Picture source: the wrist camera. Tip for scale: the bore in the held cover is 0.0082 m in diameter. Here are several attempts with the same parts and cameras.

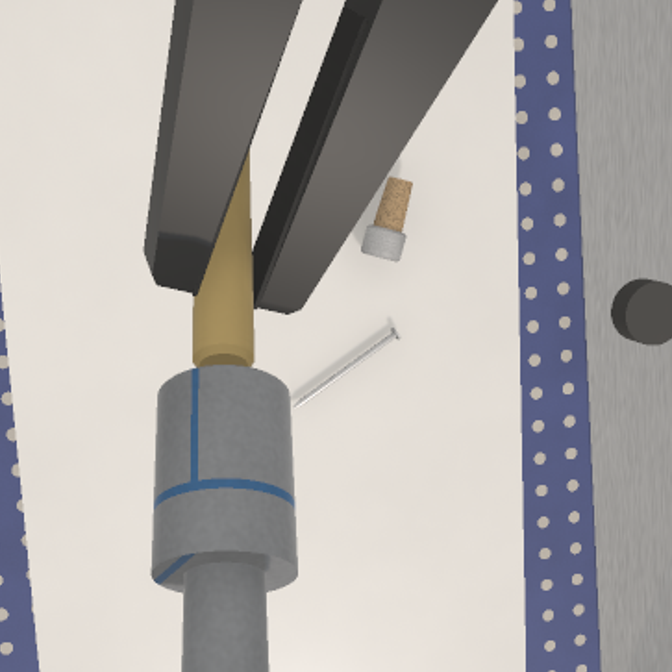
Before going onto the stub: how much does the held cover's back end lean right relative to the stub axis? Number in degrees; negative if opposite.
0
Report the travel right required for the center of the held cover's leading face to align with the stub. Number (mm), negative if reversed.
0.0
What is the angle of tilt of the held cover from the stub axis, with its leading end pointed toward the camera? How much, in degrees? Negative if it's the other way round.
0
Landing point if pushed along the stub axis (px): (223, 365)

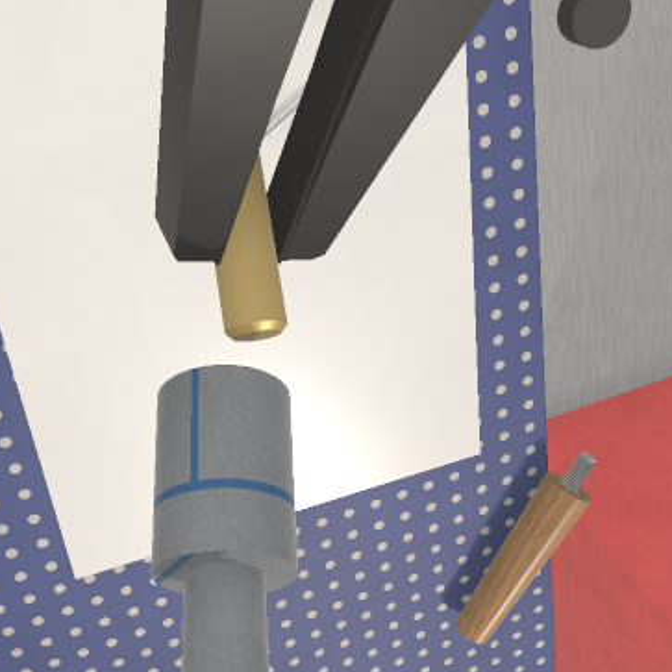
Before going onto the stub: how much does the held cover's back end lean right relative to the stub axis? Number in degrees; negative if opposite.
-7
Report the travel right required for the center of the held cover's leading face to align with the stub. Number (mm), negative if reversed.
5.0
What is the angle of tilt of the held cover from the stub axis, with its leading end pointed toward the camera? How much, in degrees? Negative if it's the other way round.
-20
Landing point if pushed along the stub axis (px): (216, 343)

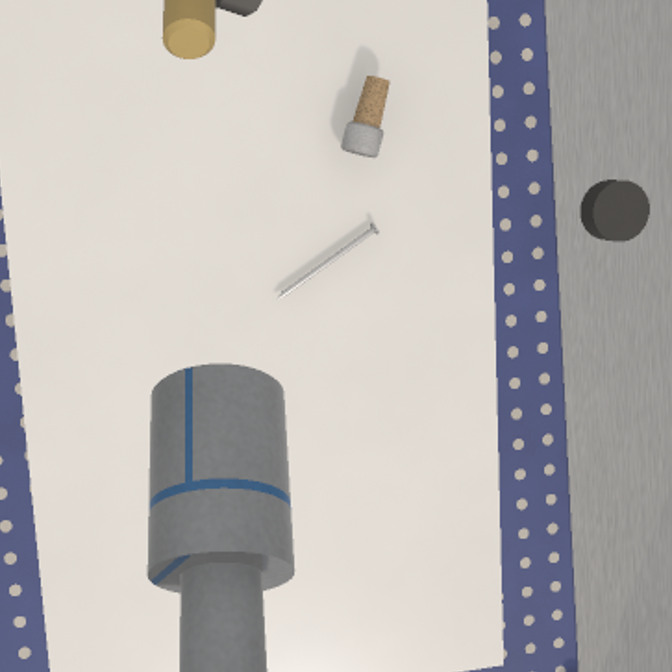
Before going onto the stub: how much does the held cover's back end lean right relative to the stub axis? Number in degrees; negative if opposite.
1
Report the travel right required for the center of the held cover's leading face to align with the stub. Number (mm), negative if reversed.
-4.0
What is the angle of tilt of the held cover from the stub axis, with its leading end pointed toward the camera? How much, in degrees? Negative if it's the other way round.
0
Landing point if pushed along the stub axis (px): (216, 69)

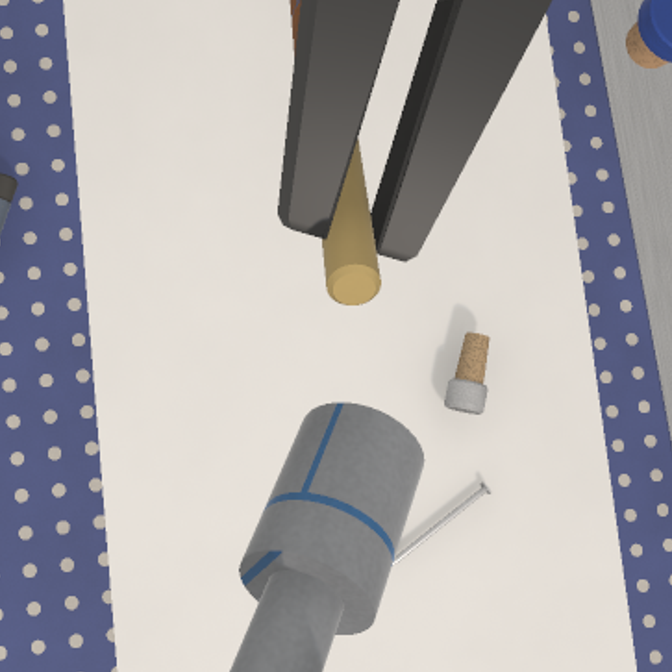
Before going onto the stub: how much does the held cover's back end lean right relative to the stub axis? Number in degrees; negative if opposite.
-22
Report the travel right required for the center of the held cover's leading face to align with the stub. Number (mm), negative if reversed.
1.4
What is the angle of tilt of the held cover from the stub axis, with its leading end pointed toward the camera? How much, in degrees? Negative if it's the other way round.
0
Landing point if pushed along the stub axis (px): (347, 314)

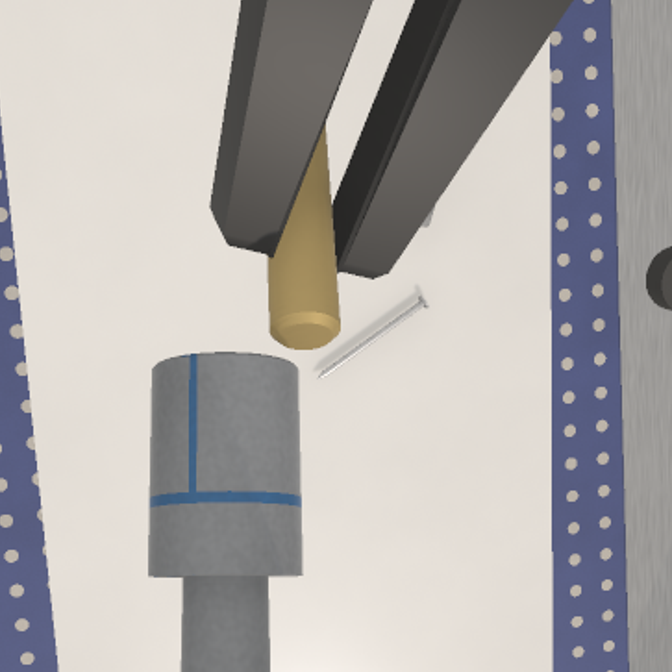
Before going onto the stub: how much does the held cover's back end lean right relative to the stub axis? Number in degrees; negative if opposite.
-1
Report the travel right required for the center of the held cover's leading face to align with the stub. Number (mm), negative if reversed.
8.7
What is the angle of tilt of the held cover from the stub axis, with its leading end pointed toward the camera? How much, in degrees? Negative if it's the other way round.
15
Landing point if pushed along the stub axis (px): (225, 351)

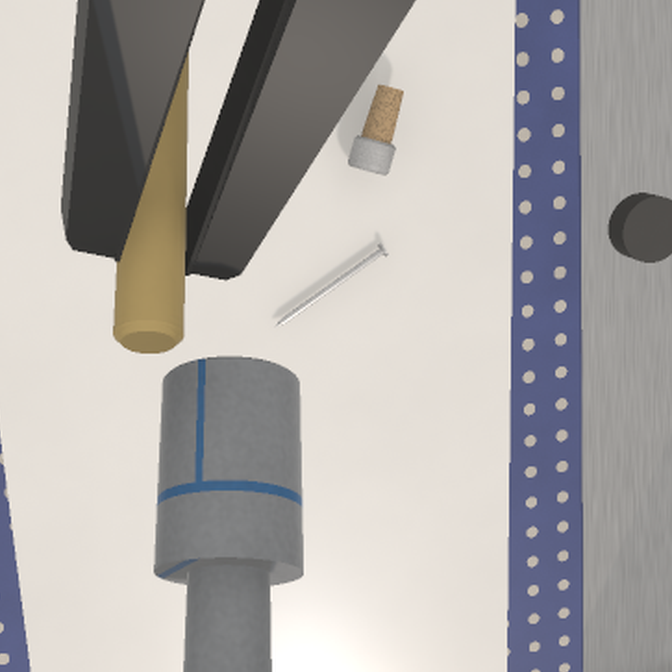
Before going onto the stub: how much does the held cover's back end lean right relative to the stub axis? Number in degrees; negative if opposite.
-1
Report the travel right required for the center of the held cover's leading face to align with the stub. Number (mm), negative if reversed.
-9.2
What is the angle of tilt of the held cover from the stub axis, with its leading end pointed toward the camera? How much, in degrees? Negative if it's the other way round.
0
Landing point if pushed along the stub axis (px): (231, 374)

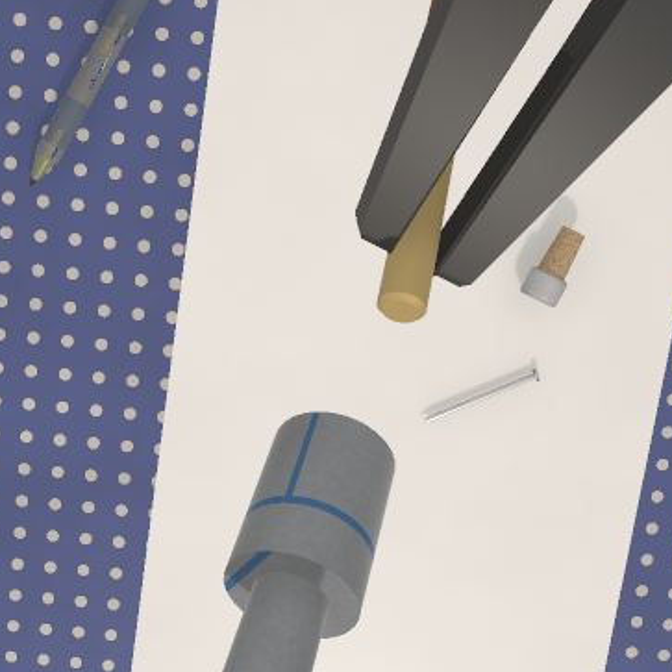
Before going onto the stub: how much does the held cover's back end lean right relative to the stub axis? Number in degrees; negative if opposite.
-3
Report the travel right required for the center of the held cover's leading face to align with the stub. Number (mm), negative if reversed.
4.9
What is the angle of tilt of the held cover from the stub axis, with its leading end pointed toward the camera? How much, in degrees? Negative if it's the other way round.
-15
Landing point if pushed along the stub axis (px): (375, 266)

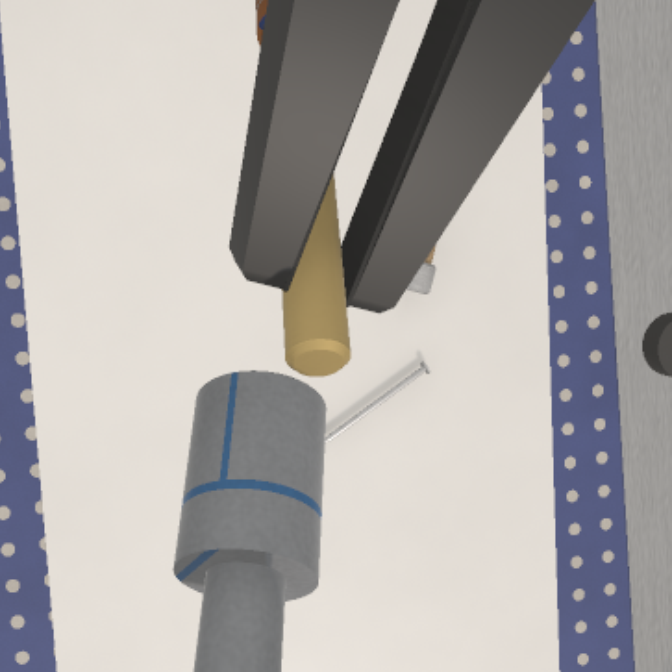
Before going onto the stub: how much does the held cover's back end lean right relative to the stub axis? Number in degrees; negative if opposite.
-6
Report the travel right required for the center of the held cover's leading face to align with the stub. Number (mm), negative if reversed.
7.0
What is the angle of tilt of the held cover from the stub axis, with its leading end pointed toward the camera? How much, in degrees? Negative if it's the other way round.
-1
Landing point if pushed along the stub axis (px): (260, 397)
